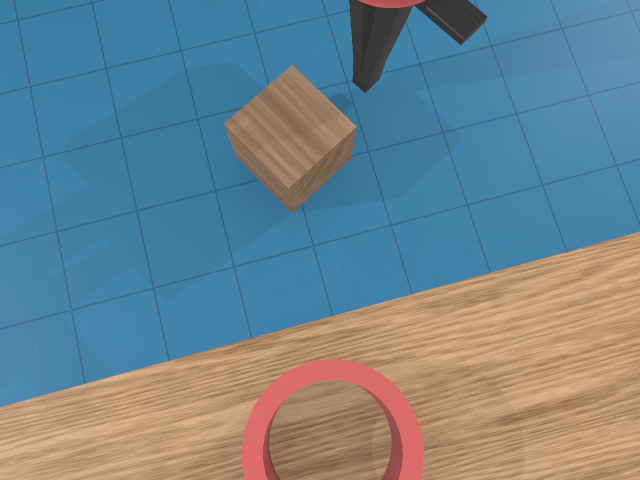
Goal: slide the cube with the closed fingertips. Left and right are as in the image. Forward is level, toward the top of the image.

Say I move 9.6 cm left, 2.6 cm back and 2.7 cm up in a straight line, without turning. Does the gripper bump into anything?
Yes
